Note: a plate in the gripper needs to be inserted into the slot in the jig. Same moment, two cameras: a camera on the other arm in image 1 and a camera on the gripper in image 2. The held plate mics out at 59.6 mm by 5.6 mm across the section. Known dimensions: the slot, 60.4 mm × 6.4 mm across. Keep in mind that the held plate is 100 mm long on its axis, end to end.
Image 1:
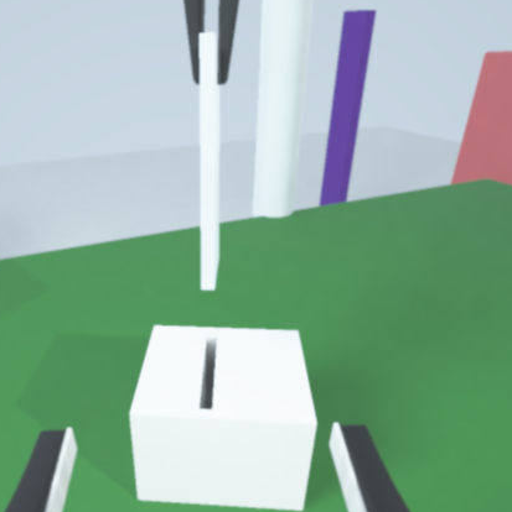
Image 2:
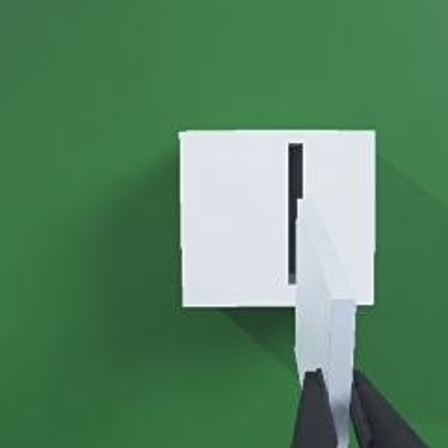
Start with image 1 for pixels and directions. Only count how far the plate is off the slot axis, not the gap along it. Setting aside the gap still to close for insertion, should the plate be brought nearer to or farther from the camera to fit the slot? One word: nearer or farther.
nearer

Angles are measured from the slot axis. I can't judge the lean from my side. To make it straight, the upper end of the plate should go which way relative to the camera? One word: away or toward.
toward

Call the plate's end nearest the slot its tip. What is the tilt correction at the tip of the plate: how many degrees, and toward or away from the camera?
11° away from the camera

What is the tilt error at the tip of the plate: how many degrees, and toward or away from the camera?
11° toward the camera
